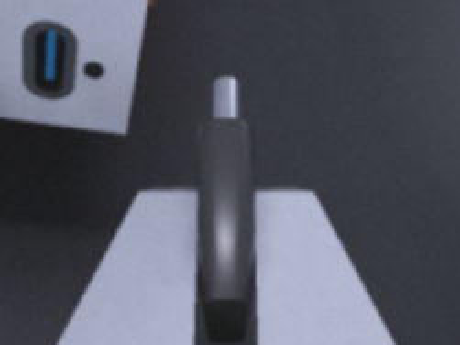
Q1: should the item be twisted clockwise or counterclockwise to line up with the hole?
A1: clockwise
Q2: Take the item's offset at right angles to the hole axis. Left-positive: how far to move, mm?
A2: 17.4 mm
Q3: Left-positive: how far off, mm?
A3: -17.4 mm
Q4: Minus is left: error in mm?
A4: 17.4 mm
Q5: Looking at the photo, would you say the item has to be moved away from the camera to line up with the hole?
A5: No
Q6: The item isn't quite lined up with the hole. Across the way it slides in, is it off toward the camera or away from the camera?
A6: away
